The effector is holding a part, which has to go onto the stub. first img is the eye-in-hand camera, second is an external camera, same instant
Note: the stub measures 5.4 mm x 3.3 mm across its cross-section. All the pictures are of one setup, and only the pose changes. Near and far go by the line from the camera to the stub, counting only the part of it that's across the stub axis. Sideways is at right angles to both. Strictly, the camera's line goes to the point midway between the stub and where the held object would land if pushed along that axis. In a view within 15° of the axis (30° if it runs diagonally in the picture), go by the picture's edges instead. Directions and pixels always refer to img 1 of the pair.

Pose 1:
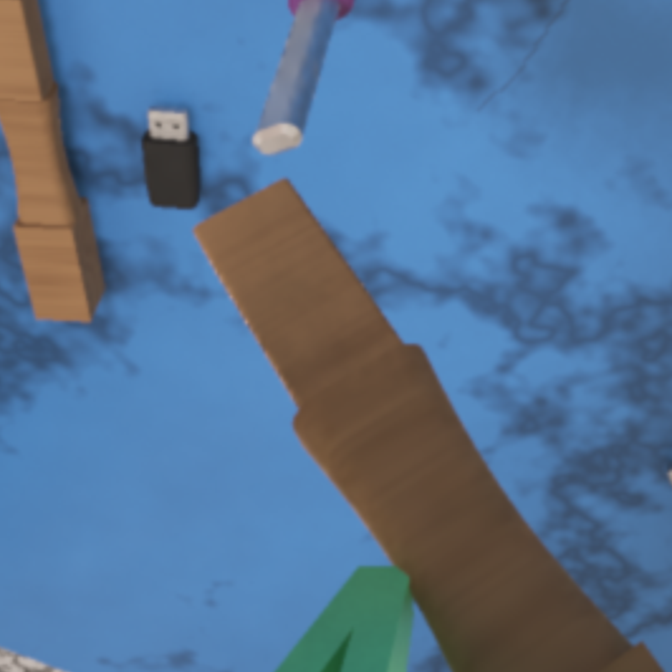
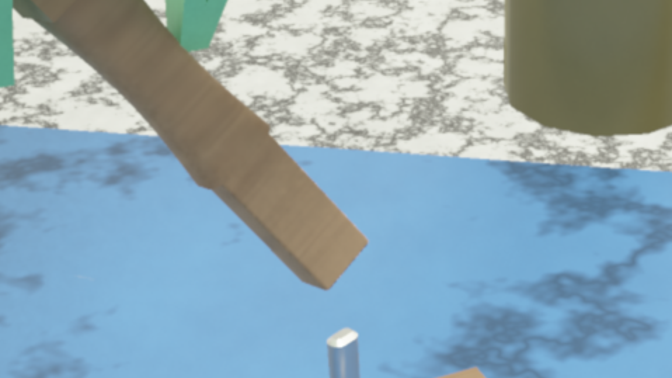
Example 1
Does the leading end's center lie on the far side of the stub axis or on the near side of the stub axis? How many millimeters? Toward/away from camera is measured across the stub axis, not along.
Far side, 1.6 mm
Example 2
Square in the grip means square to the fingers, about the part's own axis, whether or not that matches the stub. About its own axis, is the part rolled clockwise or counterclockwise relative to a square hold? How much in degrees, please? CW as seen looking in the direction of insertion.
Counterclockwise, 7°
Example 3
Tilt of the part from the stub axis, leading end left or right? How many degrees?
Left, 34°
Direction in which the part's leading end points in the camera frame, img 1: [-0.56, -0.61, 0.57]
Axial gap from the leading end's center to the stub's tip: 11.8 mm

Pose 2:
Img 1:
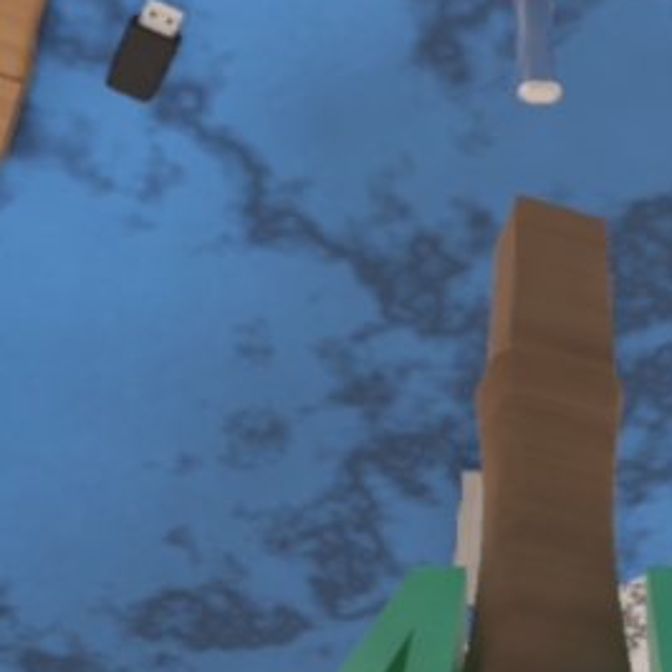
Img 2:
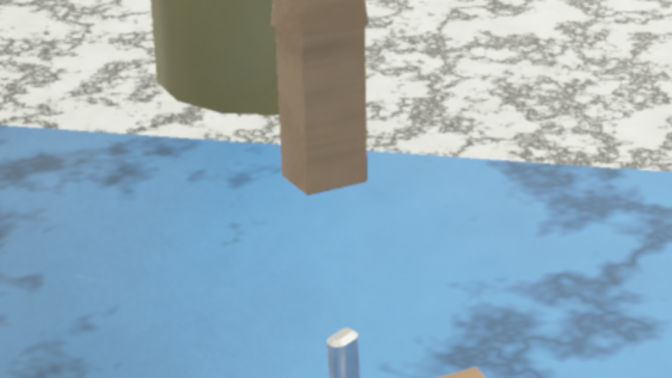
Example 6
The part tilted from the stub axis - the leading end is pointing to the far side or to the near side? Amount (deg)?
0°
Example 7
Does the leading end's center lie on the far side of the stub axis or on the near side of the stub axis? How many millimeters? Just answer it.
Far side, 1.3 mm
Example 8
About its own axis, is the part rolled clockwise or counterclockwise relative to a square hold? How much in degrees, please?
Clockwise, 20°
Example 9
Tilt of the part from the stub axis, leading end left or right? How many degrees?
Right, 3°
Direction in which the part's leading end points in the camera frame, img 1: [-0.01, -0.57, 0.82]
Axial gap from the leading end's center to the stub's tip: 26.1 mm
